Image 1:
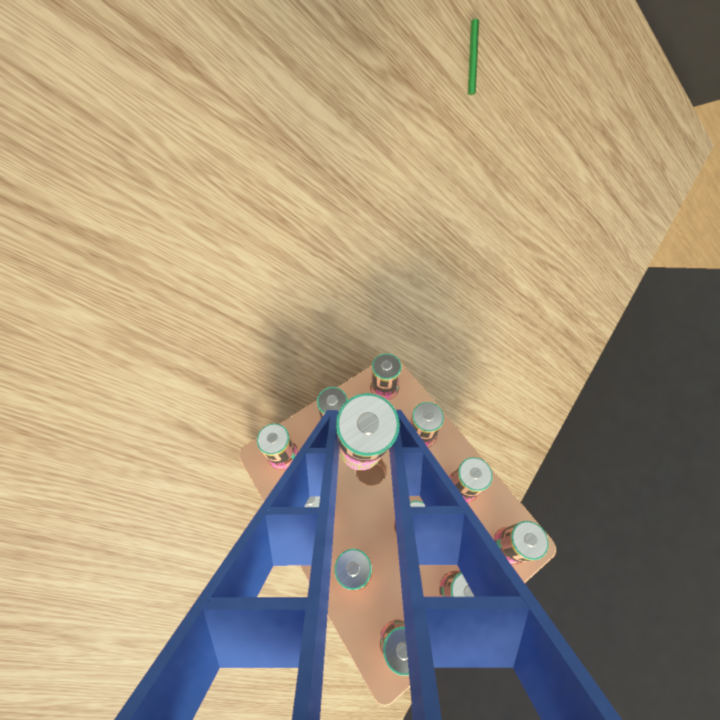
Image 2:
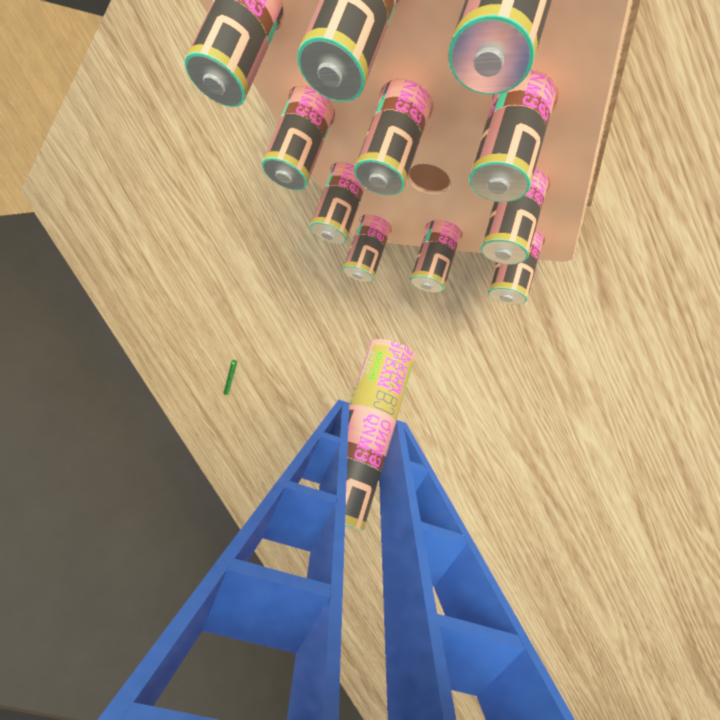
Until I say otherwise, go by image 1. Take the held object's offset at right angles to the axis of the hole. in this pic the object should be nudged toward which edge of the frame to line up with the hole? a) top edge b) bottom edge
a
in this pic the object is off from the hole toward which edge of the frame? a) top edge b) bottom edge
b
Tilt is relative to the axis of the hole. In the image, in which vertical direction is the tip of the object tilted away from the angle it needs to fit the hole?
Up
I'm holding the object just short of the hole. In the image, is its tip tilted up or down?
Up
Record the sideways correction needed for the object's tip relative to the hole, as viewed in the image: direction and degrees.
Right, 2°
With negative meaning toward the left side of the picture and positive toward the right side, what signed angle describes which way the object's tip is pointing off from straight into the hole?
-2°
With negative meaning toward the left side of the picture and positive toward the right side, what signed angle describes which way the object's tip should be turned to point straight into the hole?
+2°
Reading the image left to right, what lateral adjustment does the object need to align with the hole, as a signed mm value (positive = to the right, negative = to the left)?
+5.6 mm
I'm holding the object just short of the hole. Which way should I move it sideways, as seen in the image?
Right.
